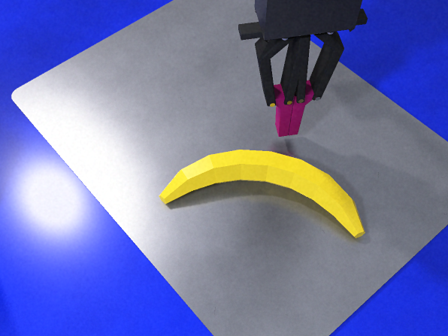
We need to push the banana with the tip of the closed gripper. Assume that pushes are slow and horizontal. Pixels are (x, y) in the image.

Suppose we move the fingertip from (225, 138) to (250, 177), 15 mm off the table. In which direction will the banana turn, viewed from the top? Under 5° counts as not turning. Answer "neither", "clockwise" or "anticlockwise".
anticlockwise
